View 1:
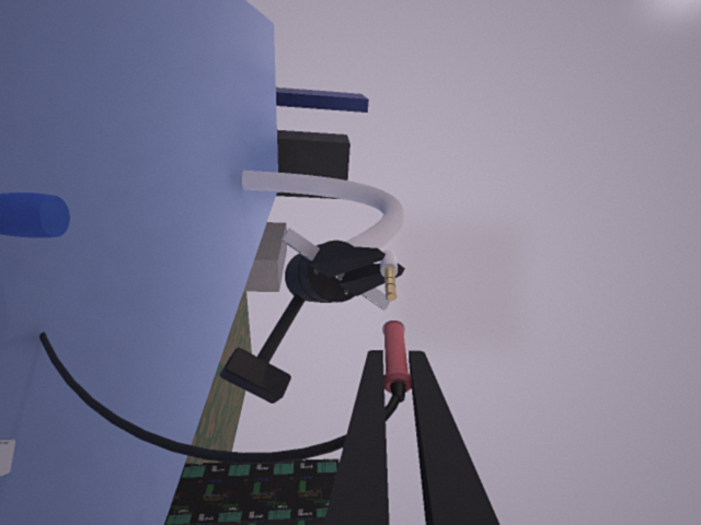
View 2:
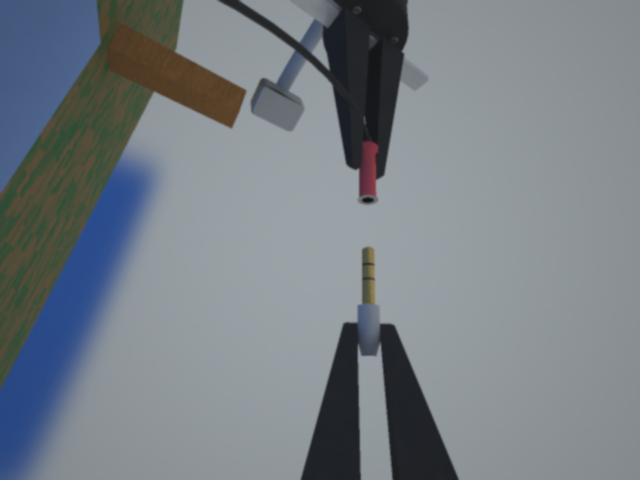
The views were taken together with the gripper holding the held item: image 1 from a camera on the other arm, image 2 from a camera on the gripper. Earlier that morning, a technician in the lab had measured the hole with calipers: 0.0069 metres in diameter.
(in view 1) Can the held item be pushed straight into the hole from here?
Yes. It's lined up and straight, so guide it straight in.
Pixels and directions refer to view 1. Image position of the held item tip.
[391, 297]
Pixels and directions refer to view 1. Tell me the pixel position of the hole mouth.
[393, 329]
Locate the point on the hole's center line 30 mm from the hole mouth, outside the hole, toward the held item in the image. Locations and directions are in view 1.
[391, 295]
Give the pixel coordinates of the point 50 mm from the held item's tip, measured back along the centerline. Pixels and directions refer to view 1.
[388, 256]
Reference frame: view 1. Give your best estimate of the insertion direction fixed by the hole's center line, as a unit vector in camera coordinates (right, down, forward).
[-0.05, 0.48, -0.88]
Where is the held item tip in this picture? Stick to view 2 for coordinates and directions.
[368, 248]
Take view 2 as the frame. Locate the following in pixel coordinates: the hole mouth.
[367, 200]
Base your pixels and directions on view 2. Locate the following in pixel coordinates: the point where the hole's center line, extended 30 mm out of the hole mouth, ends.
[368, 251]
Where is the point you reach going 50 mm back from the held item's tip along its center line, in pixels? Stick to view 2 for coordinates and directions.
[368, 349]
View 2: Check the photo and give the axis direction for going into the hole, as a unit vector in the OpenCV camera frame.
[0.04, -0.93, 0.35]
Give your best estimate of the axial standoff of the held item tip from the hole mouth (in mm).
28 mm
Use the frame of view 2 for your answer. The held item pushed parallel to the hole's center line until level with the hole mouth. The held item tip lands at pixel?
[367, 200]
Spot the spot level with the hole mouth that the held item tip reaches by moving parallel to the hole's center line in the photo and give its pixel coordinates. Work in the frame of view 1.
[393, 329]
